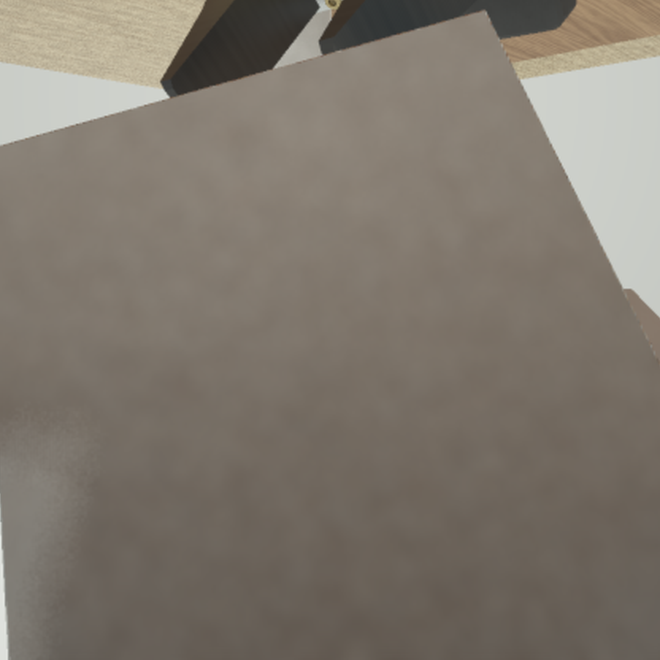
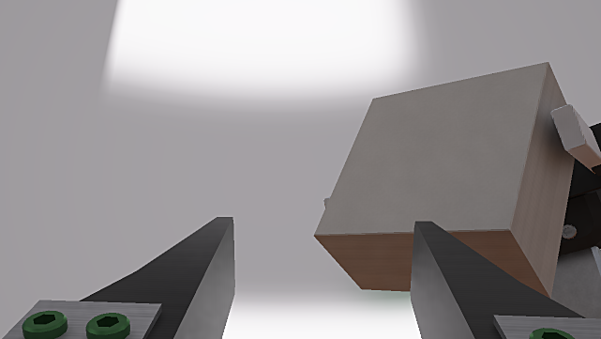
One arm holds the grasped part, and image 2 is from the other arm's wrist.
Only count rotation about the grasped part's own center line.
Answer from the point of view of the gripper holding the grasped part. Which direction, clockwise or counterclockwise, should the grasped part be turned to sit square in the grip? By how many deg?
Clockwise, 18°
